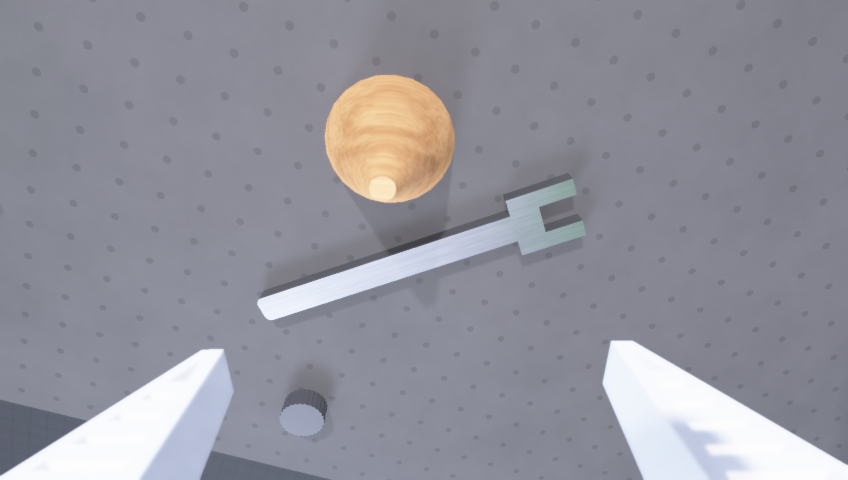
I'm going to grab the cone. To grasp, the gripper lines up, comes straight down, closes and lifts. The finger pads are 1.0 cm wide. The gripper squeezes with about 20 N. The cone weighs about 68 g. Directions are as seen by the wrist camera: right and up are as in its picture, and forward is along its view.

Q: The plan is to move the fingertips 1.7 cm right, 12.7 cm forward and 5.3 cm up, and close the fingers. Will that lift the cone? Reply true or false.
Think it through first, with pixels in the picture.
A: Open fingertips: (381, 177) and (539, 174)
Their height above the table: 5.3 cm
Way in: a finger hits the cone at (379, 200).
Answer: false
